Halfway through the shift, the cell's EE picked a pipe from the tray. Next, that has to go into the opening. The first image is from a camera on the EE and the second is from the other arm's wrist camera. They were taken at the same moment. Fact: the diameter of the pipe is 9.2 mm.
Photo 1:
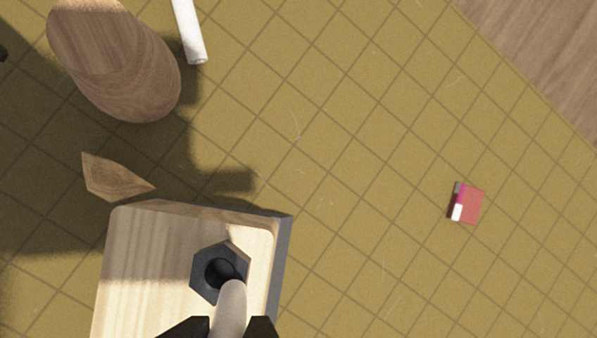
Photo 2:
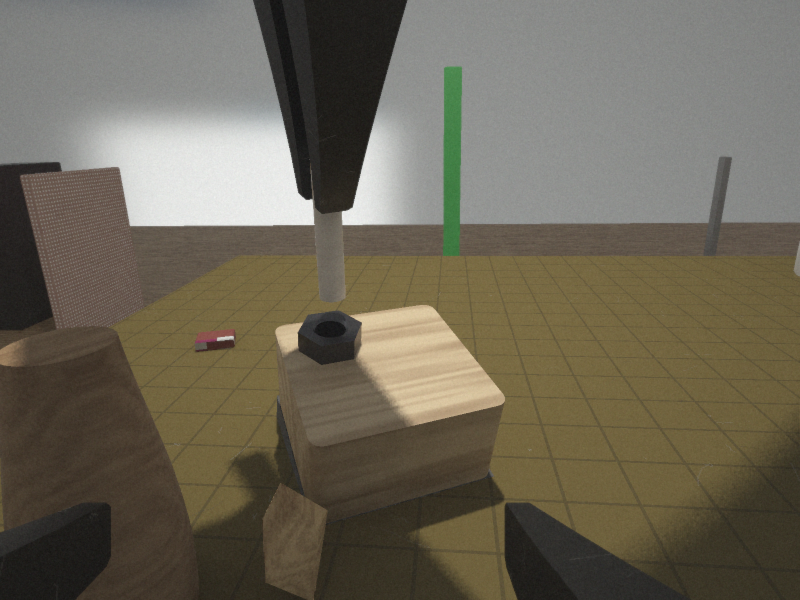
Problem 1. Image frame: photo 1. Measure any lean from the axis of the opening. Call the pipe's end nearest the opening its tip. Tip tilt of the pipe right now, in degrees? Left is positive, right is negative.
+7°

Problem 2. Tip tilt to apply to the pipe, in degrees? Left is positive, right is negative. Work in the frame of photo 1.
-7°

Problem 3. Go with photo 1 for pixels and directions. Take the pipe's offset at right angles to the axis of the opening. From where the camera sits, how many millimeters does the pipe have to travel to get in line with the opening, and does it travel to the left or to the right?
6.8 mm, to the left

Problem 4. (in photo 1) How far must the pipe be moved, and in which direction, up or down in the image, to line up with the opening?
3.9 mm up

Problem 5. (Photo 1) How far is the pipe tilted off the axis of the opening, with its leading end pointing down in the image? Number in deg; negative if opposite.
0
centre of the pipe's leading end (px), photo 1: [234, 293]
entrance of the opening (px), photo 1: [218, 275]
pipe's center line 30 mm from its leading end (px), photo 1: [227, 332]
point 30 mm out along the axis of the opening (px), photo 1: [194, 306]
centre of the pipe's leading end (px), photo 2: [332, 296]
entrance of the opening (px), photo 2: [330, 327]
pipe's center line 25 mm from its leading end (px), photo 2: [328, 228]
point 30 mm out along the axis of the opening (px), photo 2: [330, 248]
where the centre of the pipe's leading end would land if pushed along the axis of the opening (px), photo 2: [332, 315]
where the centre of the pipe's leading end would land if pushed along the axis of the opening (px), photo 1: [237, 285]

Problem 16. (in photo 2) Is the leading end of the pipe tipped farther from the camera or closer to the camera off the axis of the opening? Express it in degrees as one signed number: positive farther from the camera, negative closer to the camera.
-6

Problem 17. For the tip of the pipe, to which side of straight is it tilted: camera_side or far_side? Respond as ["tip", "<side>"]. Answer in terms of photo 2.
["tip", "camera_side"]
